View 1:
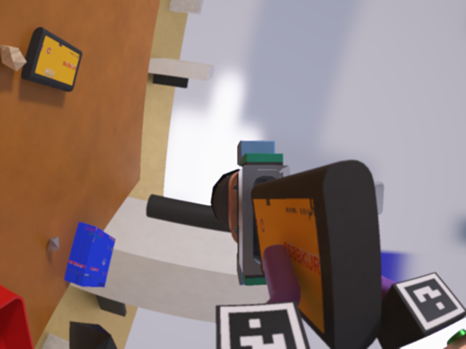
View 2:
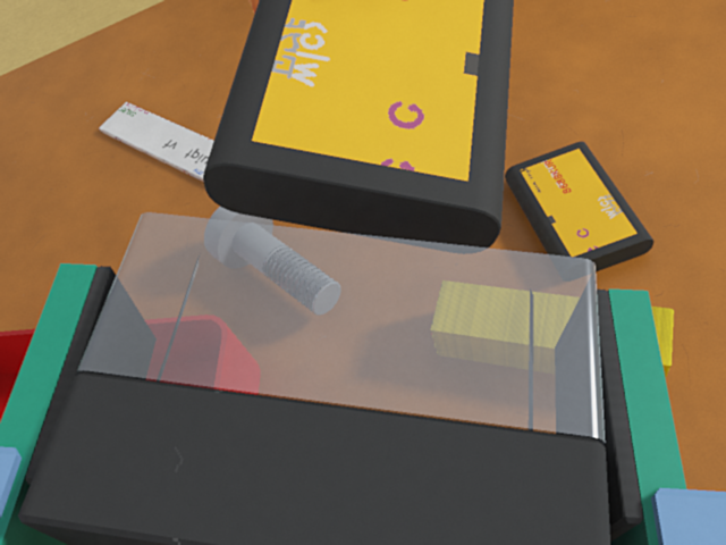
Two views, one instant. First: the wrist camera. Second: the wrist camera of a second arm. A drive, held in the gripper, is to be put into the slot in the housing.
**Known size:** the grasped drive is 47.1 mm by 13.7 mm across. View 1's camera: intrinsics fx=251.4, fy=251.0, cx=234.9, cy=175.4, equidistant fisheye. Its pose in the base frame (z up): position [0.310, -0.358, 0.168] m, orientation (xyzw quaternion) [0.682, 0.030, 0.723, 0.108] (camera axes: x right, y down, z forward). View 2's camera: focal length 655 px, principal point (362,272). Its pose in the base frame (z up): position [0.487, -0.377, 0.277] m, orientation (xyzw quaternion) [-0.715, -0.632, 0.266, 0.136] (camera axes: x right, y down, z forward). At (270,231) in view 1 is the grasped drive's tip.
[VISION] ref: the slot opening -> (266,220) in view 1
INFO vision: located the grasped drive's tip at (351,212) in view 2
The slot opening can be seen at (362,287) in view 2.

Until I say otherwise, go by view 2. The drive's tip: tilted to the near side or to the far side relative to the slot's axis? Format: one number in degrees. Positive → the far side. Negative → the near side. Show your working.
Tip at (351,212)
30 mm back along its center line: (377,73)
If it were straight, that would be at (376,82)
The difference has a component of 9.7 px to the near side
At about 4.33 px/mm, that's 9.7 / 4.33 = 2.2 mm
Its tail end leans asin(2.2 / 30) = 4° that way, so its tip points to the far side
=> +4
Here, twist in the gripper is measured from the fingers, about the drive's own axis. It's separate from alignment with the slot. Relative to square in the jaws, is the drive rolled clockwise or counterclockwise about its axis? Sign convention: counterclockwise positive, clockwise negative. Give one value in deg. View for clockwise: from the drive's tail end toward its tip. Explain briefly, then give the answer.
Across its tip, its midline runs from (203,185) to (497,239)
Square in the fingers, that would run from (207,197) to (501,228)
So it's rolled about 8° counterclockwise
=> +8
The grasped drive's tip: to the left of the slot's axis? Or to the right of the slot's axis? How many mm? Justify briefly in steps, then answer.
Tip at (351,212), slot at (362,287)
Gap along the axis ≈ 14.2 mm
Pushed straight in, it lands at (336,289)
Its miss has a component of 25.2 px left
Scale that way ≈ 6.89 px/mm
Offset = 25.2 / 6.89 = 3.7 mm
=> left, 3.7 mm
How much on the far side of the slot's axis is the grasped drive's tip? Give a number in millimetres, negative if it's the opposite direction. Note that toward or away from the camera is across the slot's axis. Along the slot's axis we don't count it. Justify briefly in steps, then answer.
Tip at (351,212), slot at (362,287)
Gap along the axis ≈ 14.2 mm
Pushed straight in, it lands at (336,289)
Its miss has a component of 5.6 px to the far side
Scale that way ≈ 3.5 px/mm
Offset = 5.6 / 3.5 = 1.6 mm
=> +1.6
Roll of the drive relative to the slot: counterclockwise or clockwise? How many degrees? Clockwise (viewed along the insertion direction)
counterclockwise, 8°
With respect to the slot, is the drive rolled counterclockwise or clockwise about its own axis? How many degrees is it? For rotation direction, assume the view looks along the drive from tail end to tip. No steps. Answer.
counterclockwise, 8°
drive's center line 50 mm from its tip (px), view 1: (316,252)
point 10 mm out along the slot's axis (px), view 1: (270,222)
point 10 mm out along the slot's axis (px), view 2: (371,232)
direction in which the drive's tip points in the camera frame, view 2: [-0.15, 0.87, -0.47]
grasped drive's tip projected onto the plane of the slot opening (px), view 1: (264,228)
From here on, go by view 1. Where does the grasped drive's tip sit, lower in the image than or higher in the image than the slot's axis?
lower
